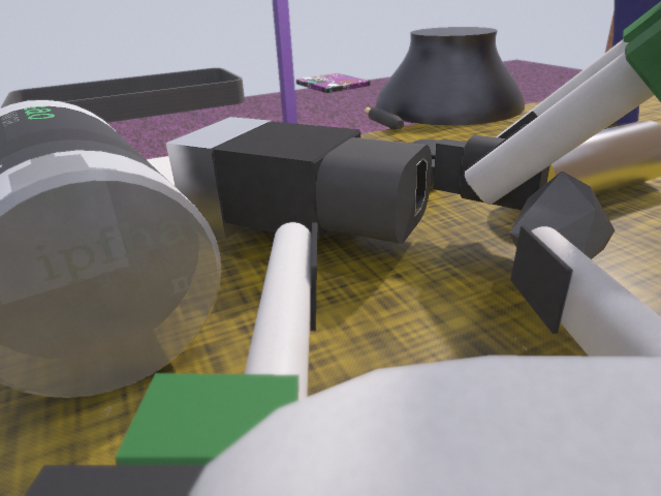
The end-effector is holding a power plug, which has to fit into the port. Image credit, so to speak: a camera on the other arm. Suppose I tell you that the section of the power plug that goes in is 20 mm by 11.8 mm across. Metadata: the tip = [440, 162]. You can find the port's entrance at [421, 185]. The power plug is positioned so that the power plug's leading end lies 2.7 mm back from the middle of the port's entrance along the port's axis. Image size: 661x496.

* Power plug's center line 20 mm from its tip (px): [486, 170]
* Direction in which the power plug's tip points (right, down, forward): [-0.83, -0.24, 0.51]
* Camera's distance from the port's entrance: 20.3 cm
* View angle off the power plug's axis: 69°
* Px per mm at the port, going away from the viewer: 0.7
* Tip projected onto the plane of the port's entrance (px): [433, 161]
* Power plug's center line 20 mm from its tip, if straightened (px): [488, 167]
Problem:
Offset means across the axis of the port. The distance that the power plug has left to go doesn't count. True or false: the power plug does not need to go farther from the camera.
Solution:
True
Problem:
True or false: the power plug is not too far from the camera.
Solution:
False
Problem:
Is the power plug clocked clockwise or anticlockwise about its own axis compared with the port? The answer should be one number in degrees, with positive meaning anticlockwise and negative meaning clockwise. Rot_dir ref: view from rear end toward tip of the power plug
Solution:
0
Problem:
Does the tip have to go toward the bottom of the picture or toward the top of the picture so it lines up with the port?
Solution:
Down
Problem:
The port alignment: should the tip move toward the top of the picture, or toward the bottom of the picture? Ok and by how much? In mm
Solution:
10.2 mm down
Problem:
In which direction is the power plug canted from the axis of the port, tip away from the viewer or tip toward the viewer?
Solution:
Away
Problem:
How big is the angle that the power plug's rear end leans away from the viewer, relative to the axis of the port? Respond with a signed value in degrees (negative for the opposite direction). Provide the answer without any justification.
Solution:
-7
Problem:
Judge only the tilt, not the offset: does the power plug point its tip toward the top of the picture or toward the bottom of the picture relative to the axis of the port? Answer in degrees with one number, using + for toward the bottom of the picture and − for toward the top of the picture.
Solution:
-3
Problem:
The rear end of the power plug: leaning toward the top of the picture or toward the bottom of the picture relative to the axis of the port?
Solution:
Down
